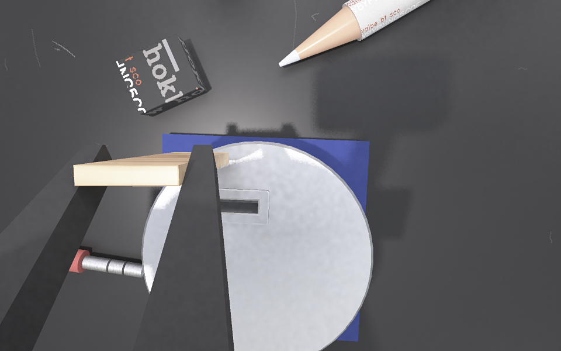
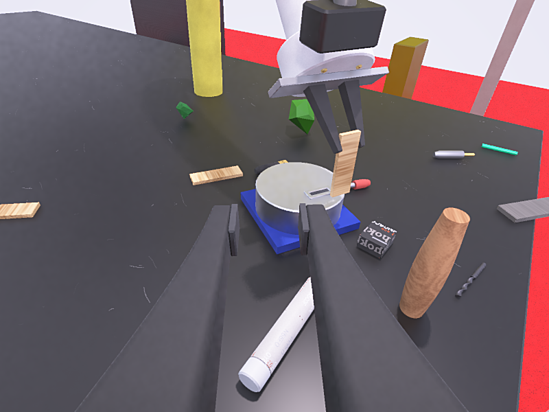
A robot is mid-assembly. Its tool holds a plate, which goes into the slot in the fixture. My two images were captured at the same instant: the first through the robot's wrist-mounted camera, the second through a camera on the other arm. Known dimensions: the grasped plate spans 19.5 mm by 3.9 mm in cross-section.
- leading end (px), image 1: (201, 157)
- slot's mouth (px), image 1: (230, 206)
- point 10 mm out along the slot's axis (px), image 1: (225, 211)
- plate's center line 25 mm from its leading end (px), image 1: (181, 162)
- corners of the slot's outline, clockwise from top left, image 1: (203, 198), (258, 201), (257, 214), (203, 211)
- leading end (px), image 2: (339, 193)
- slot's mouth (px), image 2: (319, 191)
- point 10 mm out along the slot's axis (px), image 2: (320, 182)
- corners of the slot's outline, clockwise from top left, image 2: (309, 192), (327, 187), (329, 190), (311, 195)
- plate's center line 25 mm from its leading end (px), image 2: (343, 170)
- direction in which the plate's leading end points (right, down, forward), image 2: [-0.02, 0.80, 0.60]
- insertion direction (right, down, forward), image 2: [-0.04, 0.79, 0.61]
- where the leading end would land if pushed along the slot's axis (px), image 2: (338, 199)
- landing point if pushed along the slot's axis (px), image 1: (205, 157)
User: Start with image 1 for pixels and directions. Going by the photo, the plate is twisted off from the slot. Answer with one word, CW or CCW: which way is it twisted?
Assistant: CCW
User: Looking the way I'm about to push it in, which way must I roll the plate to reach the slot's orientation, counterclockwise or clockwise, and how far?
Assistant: Clockwise, 2°.
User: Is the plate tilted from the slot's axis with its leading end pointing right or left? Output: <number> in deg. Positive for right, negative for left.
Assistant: -1
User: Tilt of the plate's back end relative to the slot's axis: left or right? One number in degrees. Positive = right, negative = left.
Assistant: 1
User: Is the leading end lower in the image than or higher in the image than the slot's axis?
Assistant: higher
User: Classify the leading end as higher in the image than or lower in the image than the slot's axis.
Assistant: higher
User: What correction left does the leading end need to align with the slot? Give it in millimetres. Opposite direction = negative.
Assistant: -9.1
